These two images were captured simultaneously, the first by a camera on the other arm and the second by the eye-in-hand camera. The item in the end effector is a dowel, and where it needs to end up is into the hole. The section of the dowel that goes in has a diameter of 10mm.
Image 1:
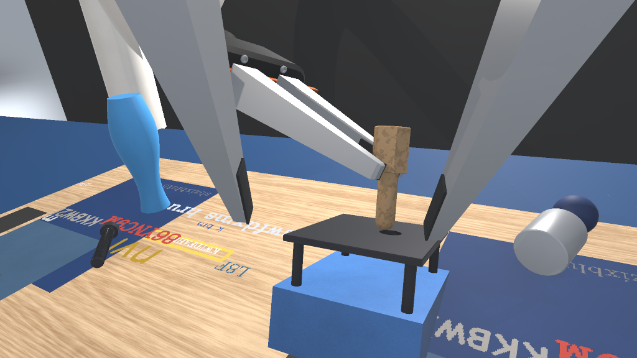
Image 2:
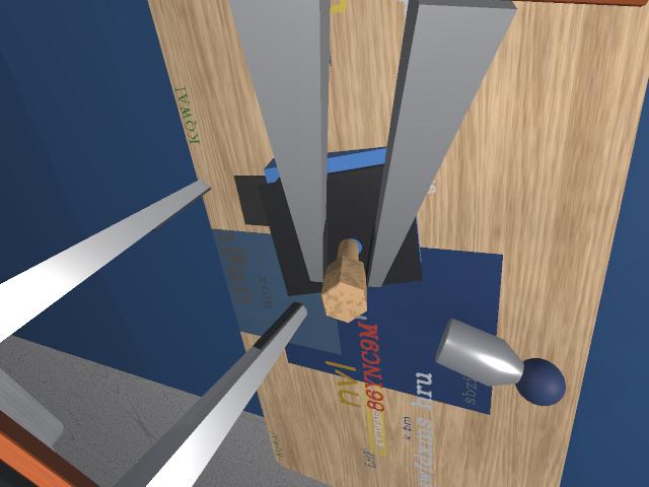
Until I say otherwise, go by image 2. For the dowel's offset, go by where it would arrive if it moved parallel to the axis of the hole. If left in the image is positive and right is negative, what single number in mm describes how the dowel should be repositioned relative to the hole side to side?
-1.3 mm
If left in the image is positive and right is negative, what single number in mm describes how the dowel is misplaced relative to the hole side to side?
+1.3 mm
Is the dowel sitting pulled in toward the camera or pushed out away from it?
Pulled in toward the camera, 2.9 mm.
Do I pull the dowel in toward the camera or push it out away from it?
Push it out away from the camera, 2.9 mm.
